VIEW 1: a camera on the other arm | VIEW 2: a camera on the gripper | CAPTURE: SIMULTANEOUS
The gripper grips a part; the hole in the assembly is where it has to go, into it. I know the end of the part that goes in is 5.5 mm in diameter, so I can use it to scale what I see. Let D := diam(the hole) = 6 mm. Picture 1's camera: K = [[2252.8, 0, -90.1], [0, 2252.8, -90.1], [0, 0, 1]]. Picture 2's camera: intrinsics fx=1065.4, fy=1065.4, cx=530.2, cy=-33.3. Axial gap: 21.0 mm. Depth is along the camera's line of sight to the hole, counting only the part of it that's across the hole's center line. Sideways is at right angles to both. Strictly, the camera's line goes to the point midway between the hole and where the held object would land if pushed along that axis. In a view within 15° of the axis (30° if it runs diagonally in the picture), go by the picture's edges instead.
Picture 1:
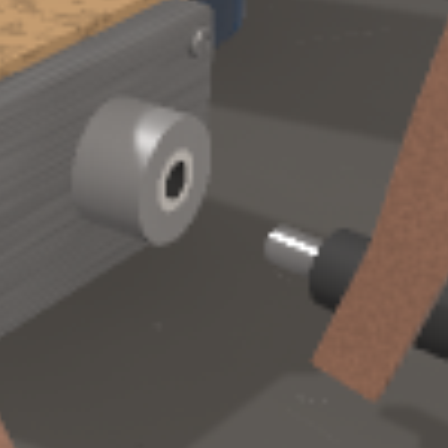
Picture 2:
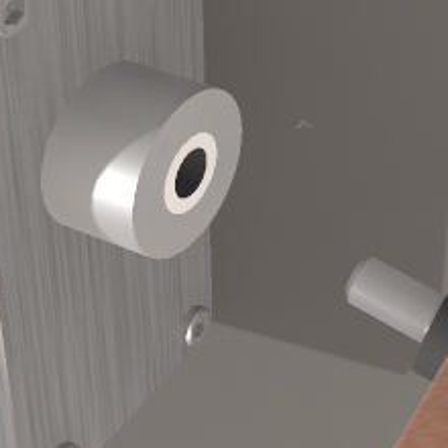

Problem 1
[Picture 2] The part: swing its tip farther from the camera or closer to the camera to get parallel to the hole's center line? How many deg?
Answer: farther, 6 deg
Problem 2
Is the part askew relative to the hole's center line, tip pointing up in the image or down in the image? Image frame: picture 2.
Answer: up
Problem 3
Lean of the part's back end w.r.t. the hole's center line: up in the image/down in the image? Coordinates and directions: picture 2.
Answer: down
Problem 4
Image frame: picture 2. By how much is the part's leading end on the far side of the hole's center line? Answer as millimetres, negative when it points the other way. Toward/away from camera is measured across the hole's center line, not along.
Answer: +5
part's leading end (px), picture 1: (273, 242)
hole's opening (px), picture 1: (175, 180)
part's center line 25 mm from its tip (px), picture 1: (418, 302)
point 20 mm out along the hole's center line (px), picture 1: (293, 219)
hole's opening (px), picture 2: (191, 173)
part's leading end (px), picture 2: (355, 276)
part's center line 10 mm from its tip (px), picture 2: (432, 319)
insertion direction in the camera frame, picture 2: [-0.93, -0.24, 0.28]
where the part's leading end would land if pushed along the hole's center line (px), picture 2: (196, 219)
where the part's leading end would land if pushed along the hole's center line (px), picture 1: (149, 200)
